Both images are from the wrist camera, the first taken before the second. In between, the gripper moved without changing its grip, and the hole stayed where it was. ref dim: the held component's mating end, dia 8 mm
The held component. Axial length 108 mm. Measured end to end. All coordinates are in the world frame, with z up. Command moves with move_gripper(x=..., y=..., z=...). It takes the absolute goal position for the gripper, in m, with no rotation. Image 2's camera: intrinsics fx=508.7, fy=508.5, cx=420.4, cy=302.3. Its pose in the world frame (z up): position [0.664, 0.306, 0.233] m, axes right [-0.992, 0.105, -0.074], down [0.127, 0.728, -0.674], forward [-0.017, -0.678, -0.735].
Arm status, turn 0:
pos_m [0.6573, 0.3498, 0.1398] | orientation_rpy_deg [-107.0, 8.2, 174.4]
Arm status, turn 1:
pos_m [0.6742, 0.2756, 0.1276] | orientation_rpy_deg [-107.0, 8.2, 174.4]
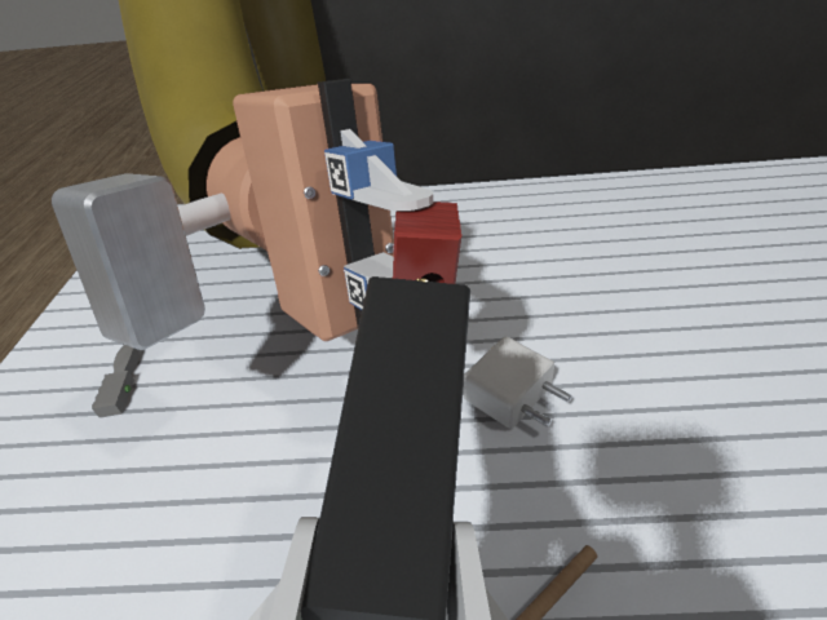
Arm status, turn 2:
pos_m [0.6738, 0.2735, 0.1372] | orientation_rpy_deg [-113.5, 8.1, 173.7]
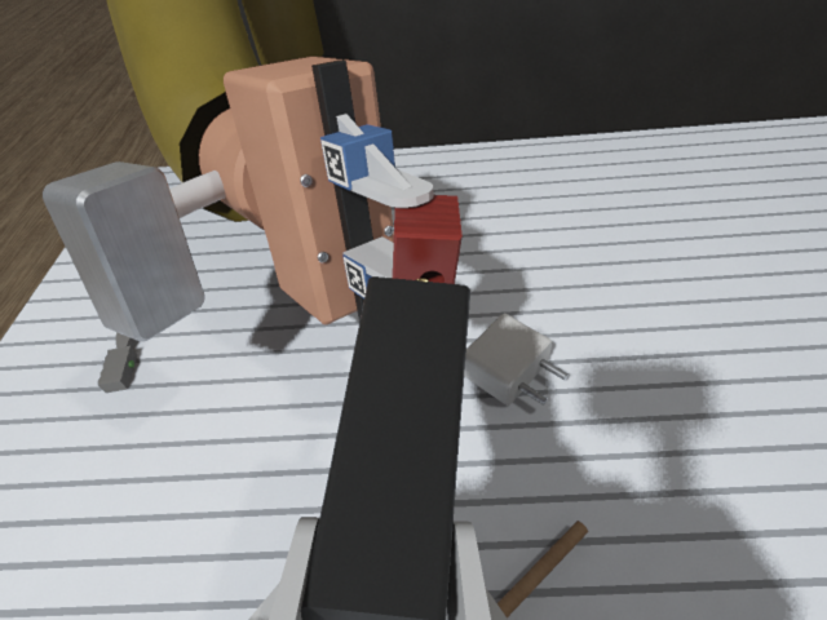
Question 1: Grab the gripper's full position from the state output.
[0.6738, 0.2735, 0.1372]

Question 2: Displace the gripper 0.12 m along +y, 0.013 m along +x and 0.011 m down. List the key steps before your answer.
Now at [0.6738, 0.2735, 0.1372]
Move by [0.0130, 0.1200, -0.0110]
x: 0.6738 + 0.0130 = 0.6868
y: 0.2735 + 0.1200 = 0.3935
z: 0.1372 - 0.0110 = 0.1262
Final answer: move_gripper(x=0.6868, y=0.3935, z=0.1262)

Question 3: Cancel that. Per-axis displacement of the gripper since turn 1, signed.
[-0.0004, -0.0021, 0.0096]
